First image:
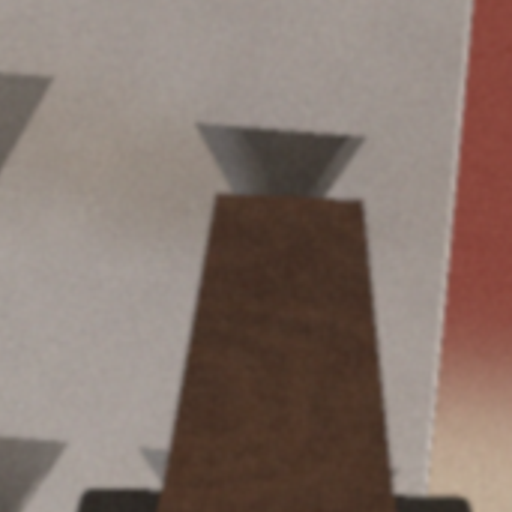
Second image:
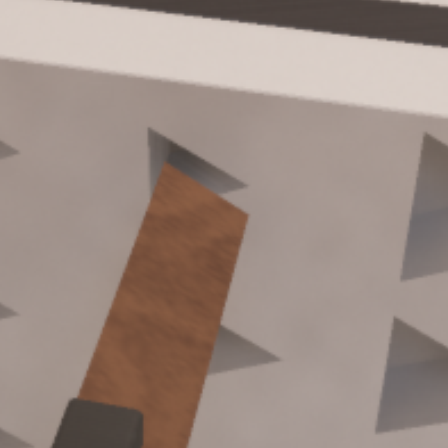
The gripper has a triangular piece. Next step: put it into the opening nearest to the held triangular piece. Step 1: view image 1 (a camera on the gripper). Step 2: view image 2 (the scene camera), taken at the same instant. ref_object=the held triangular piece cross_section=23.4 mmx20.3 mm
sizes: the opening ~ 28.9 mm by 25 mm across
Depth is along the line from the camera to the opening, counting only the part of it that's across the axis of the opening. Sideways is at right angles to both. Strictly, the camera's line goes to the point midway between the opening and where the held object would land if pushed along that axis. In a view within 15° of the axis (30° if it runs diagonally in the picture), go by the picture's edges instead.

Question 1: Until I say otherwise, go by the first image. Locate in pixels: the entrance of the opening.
(278, 177)

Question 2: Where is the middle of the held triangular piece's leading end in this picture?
(288, 235)

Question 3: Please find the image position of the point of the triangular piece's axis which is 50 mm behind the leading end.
(282, 385)

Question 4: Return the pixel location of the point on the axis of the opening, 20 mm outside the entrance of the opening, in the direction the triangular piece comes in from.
(262, 219)

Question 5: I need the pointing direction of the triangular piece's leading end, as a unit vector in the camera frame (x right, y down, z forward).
[-0.07, -0.43, 0.90]

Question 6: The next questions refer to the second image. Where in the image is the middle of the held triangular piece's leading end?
(191, 206)

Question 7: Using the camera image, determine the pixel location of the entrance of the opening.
(182, 176)

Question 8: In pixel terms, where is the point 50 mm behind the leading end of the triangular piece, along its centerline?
(144, 353)

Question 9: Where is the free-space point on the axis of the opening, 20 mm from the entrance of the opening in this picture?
(164, 233)

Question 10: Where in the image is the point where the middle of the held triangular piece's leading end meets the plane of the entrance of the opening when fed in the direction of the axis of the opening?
(202, 169)

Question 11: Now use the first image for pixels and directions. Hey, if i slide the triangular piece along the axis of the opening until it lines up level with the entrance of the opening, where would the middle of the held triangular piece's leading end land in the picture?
(297, 207)

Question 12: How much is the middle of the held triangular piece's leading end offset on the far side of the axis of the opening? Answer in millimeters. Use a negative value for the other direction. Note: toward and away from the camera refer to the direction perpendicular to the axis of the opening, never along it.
4.0

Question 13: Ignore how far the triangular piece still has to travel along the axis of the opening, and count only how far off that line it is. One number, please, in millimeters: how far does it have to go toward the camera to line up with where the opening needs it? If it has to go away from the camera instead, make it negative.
+4.0 mm

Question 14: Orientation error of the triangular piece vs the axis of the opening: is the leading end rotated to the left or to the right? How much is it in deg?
left, 6°

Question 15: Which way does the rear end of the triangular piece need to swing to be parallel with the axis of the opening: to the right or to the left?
left

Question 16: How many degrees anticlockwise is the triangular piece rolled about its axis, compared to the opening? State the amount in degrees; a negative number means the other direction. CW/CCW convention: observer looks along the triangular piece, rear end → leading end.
0

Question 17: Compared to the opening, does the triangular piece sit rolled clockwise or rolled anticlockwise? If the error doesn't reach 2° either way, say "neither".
neither

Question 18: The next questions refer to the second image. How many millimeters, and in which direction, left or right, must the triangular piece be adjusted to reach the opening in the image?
4.3 mm, left
